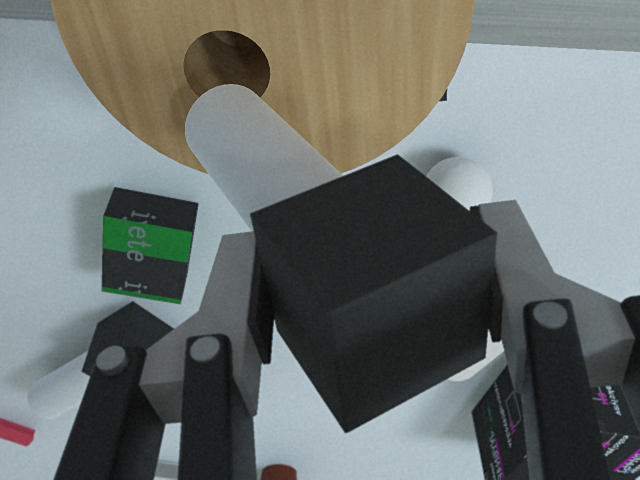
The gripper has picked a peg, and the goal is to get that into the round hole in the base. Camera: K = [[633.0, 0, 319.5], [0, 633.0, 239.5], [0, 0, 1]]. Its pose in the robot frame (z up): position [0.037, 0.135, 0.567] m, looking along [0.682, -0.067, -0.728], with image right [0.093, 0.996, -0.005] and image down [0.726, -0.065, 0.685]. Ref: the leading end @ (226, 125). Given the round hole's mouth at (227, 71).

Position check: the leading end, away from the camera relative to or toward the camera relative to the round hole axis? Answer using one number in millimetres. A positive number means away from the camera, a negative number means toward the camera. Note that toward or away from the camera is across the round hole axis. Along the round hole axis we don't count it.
6.0
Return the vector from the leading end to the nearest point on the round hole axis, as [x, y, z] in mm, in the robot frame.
[-6.6, -0.3, 0.0]
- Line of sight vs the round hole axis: 29°
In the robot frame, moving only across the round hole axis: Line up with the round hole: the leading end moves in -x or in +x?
-x
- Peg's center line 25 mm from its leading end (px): (267, 171)
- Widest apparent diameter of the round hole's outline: 88 px
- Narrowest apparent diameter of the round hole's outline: 76 px
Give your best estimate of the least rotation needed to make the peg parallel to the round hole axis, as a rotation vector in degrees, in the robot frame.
[29, 3, 0]
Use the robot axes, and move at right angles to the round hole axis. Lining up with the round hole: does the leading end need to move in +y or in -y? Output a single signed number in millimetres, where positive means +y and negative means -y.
-0.3
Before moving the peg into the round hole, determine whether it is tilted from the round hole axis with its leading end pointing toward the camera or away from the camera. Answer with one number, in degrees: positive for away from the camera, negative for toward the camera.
14
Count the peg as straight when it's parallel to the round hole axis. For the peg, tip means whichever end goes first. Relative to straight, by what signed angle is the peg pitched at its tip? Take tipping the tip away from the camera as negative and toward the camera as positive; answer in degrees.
-14°
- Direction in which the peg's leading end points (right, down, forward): [-0.47, -0.53, 0.71]
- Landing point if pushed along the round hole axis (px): (233, 93)
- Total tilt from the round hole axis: 29°
